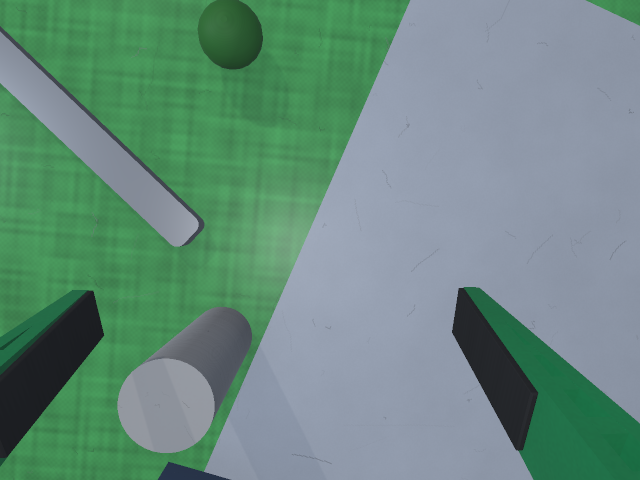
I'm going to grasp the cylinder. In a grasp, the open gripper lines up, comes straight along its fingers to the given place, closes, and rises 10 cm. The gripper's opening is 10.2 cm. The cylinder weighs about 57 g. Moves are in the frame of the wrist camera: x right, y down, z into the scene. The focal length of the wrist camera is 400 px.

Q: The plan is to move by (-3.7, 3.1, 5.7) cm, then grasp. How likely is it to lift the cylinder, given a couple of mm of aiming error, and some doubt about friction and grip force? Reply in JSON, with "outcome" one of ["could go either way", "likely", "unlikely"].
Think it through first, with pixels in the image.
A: Open fingertips: (85, 361) and (323, 359)
Their height above the table: 4.0 cm
Way in: clear.
The fingers overlap it by 4.4 cm from their tips.
Width at the pads: 3.1 cm
Once gripped, the pads press on it head-on.
Weight: about 57 g
Center of mass: (200, 362)
The pads can hold that.
Answer: {"outcome": "likely"}

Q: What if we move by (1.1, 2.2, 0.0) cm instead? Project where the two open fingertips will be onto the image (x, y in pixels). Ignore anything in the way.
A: (137, 389) and (491, 385)

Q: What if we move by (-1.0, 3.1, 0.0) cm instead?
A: (65, 420) and (421, 415)

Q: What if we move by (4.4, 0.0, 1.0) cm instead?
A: (258, 307) and (584, 304)

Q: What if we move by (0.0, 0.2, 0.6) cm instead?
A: (110, 315) and (448, 313)

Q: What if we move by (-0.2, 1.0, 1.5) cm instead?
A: (118, 336) and (433, 333)
